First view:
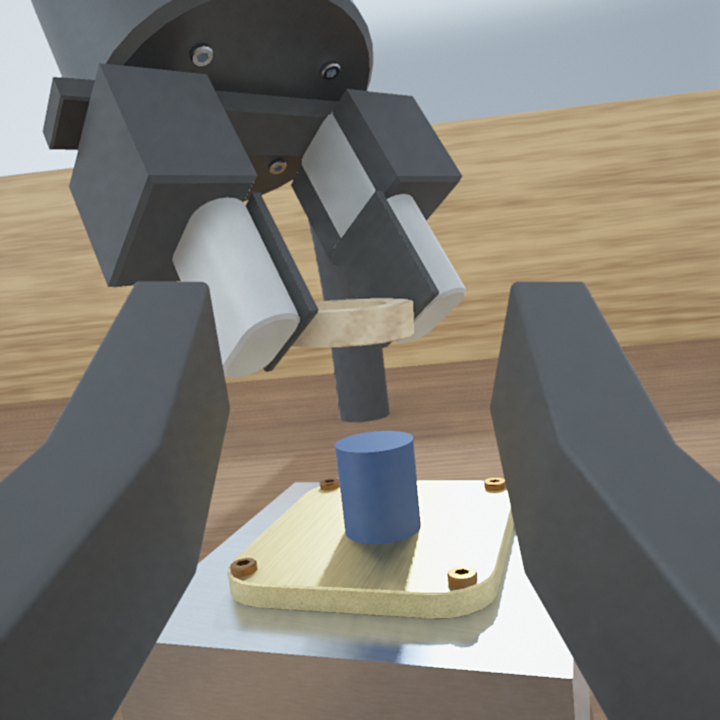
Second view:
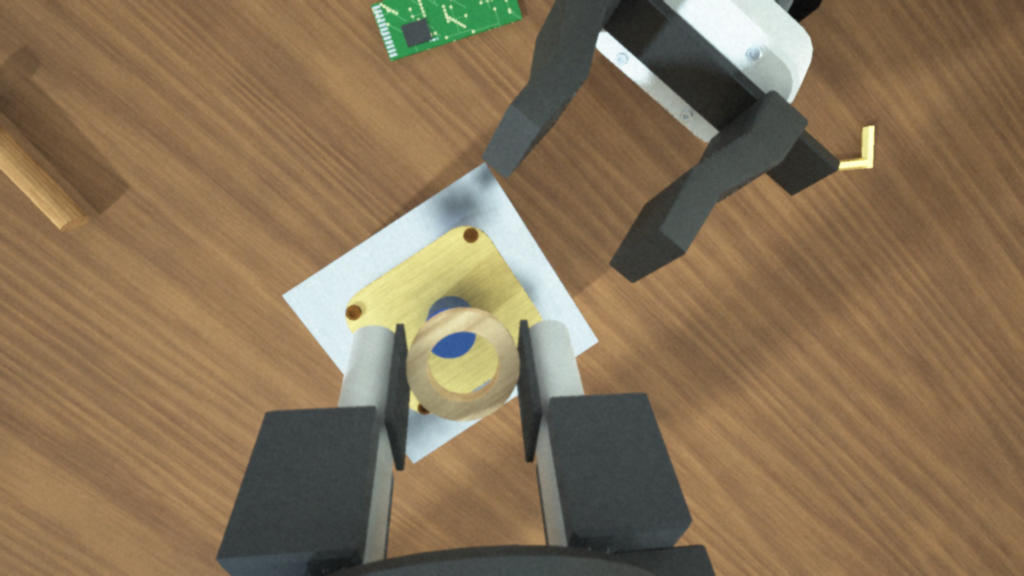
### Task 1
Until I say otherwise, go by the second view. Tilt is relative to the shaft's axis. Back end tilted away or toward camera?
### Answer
toward

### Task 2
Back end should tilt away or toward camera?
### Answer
away

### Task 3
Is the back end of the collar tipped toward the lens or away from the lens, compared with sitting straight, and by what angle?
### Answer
Toward the lens, 3°

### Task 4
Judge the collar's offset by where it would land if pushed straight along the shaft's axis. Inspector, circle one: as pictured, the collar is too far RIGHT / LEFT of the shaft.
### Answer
Right

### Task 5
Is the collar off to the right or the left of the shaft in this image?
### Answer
The right

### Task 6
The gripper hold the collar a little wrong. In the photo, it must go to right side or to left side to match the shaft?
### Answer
Left side

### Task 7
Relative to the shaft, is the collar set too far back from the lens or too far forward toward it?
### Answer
Too far back from the lens, 1 mm.

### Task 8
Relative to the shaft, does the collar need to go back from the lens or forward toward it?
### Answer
Forward toward the lens, 1 mm.
